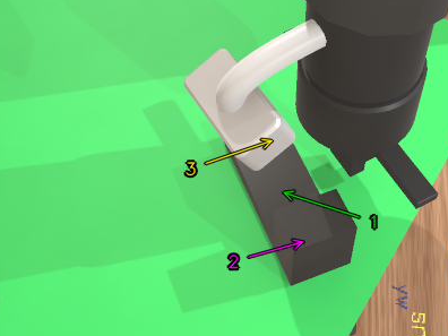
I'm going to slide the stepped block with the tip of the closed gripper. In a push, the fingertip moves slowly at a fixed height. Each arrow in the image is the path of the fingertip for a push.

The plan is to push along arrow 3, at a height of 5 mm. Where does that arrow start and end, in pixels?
From (205, 163) to (271, 140)

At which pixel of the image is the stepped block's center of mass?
(295, 209)

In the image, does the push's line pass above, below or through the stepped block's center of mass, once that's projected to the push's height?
Above it

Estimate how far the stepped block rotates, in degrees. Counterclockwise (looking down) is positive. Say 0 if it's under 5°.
-28
